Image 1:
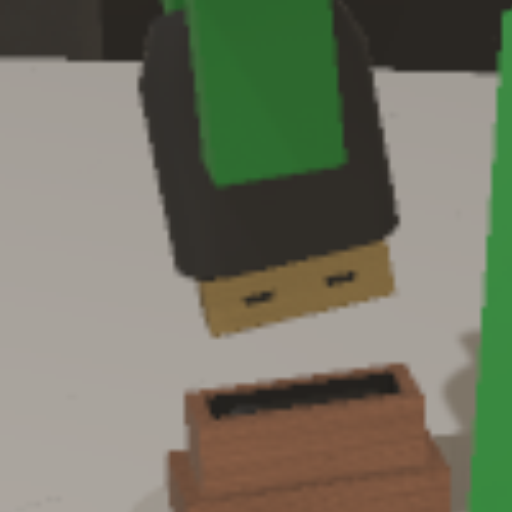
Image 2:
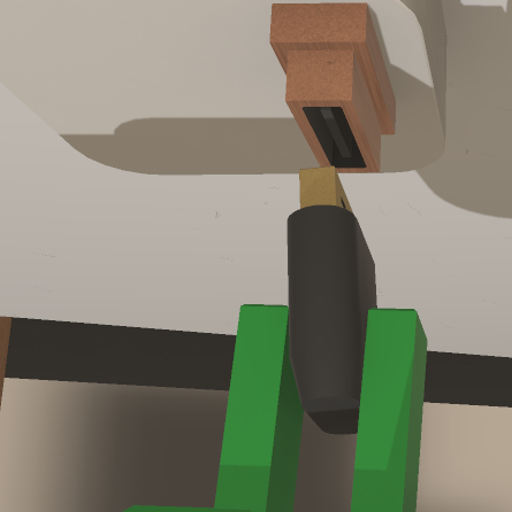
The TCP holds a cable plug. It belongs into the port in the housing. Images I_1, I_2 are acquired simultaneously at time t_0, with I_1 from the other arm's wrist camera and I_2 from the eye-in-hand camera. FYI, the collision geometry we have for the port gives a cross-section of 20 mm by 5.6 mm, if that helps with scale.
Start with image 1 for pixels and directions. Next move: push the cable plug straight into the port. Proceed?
Not yet. Tilt the cable plug's tail end 8 degrees to the right and 4 degrees toward the viewer, pivoting on its tip. Then guide it straight in.
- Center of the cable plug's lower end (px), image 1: (301, 309)
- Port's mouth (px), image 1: (304, 394)
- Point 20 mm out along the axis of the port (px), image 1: (296, 218)
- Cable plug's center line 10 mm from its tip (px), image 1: (283, 219)
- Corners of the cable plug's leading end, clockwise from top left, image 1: (204, 325), (386, 281), (396, 294), (212, 339)
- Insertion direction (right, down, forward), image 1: [-0.03, 0.93, 0.36]
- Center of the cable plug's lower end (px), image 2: (331, 201)
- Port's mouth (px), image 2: (336, 139)
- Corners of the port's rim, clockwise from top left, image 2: (301, 106), (341, 106), (367, 167), (332, 168)
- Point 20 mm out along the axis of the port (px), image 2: (331, 267)
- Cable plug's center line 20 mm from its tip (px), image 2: (336, 327)
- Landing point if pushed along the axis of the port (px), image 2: (334, 139)
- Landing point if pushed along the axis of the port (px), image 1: (304, 396)
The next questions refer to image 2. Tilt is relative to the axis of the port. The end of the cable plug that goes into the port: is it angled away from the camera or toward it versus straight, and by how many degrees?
Away from the camera, 8°
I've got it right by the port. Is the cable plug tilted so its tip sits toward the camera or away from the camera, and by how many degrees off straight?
Tip away from the camera, 8°
